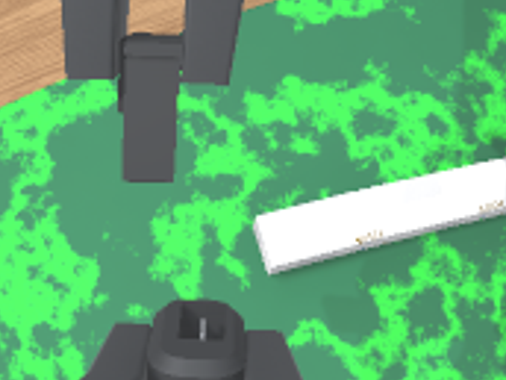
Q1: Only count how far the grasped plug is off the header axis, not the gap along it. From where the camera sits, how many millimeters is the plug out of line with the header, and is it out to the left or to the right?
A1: 11 mm, to the left
